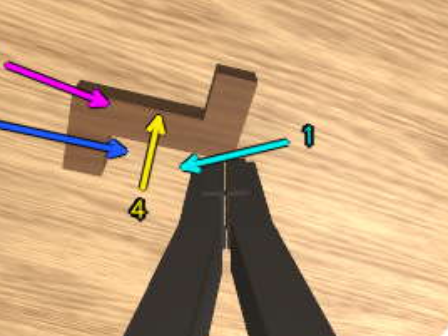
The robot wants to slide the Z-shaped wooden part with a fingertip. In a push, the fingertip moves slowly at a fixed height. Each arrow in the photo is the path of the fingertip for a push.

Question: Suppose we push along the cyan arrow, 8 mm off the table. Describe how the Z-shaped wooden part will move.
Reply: It slides, and turns clockwise by about 20° (seen from above).
